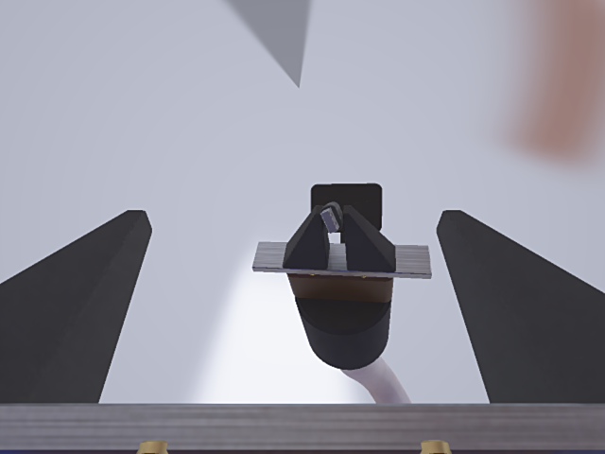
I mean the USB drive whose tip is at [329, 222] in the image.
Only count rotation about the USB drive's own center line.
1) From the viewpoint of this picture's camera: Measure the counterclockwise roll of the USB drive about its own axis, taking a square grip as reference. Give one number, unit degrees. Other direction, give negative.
24
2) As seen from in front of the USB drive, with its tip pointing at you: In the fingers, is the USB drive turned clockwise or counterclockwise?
counterclockwise
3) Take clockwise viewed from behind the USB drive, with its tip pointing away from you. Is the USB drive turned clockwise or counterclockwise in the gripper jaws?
clockwise
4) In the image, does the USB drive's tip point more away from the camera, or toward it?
toward
